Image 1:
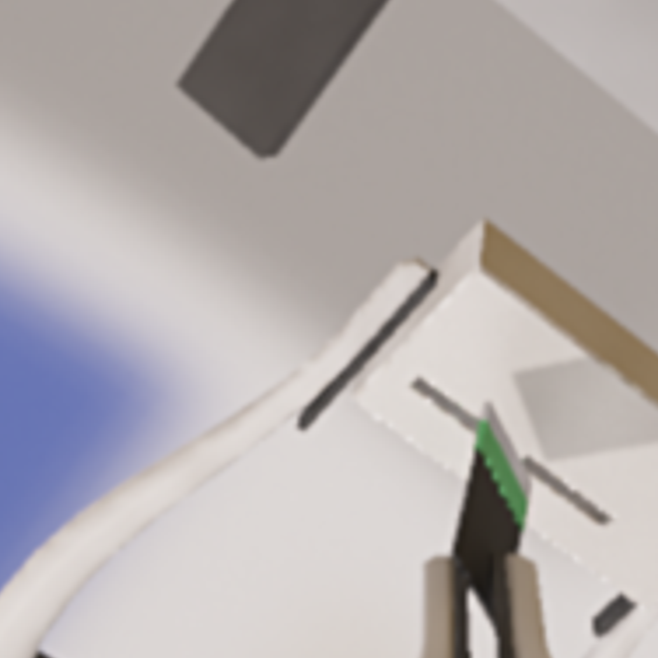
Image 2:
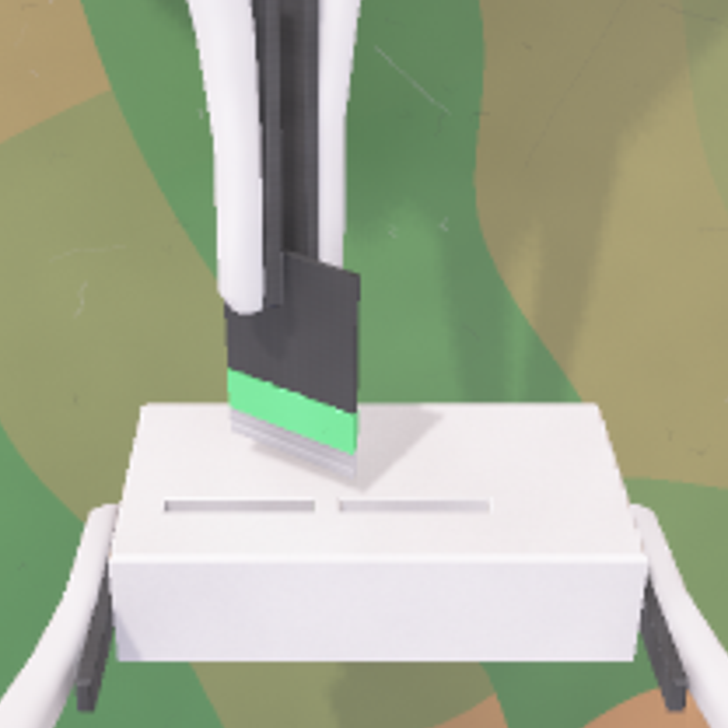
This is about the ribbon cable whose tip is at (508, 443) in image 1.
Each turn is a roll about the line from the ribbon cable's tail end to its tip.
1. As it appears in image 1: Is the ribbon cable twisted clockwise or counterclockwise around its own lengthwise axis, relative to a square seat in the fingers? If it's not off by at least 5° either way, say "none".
counterclockwise

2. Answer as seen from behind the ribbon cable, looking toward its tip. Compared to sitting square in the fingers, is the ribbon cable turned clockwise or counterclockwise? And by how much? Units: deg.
counterclockwise, 23.6°

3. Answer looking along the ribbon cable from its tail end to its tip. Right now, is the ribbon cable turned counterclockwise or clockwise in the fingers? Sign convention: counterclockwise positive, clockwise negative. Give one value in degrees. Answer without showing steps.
23.6
